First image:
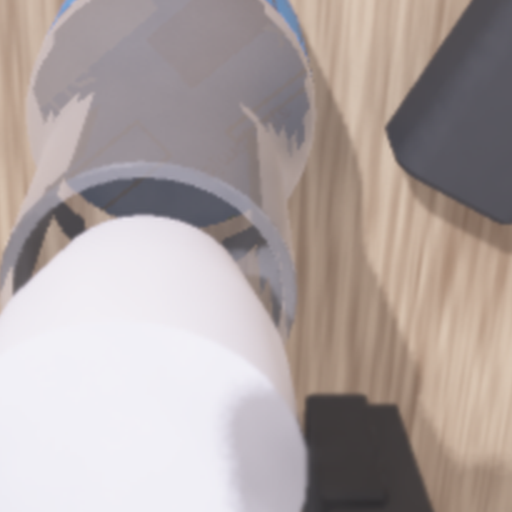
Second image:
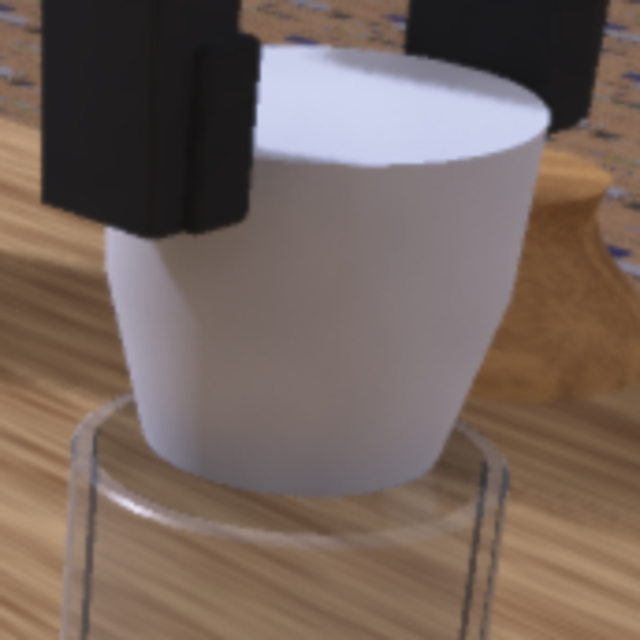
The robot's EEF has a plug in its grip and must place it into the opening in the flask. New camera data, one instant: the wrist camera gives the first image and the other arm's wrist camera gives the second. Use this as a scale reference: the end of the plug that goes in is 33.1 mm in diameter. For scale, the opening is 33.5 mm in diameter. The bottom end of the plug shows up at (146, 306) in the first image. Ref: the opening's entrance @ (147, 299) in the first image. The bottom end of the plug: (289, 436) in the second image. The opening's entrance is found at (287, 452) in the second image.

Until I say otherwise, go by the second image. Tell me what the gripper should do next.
It's lined up and straight, so slide it straight in.
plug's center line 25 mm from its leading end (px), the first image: (128, 443)
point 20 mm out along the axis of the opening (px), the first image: (134, 401)
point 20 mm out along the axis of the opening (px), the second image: (309, 231)
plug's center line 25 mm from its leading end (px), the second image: (317, 156)
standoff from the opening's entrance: 1.5 mm
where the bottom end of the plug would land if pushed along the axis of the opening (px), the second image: (287, 452)
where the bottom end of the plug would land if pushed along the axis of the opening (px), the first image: (147, 299)
